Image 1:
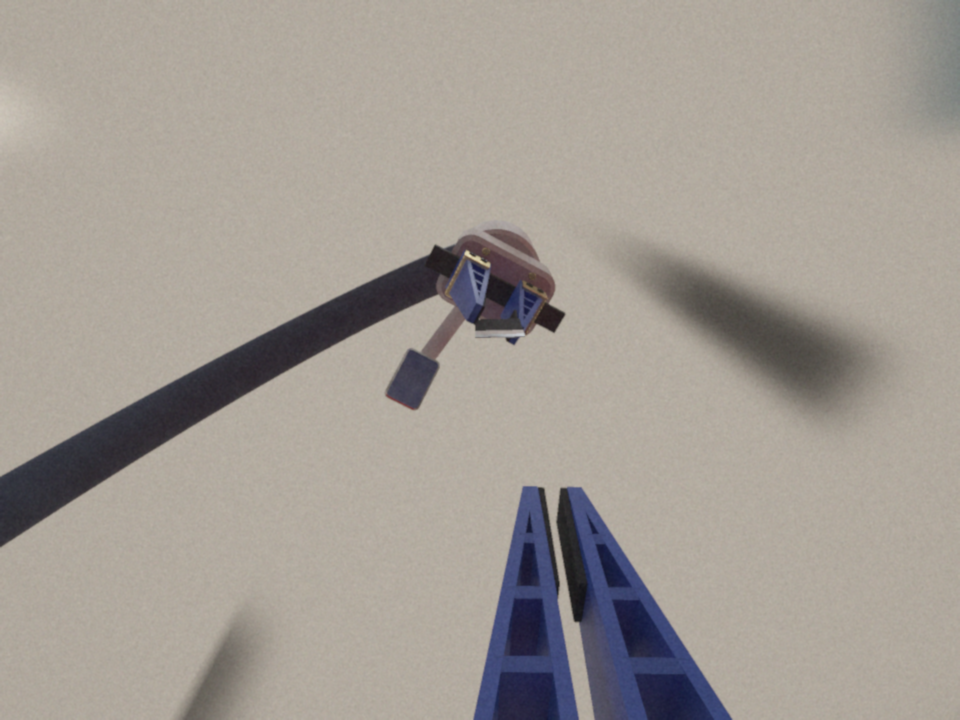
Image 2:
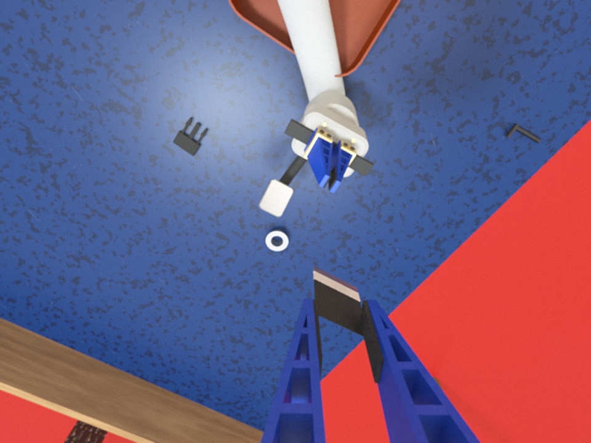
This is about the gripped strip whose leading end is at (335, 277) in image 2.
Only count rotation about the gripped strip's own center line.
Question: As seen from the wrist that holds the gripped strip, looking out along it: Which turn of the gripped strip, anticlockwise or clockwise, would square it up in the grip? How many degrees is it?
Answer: anticlockwise, 29 degrees
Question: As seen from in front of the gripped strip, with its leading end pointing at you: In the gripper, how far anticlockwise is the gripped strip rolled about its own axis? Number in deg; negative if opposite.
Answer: 29
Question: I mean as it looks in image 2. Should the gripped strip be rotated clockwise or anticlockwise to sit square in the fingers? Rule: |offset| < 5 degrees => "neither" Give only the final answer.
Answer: anticlockwise
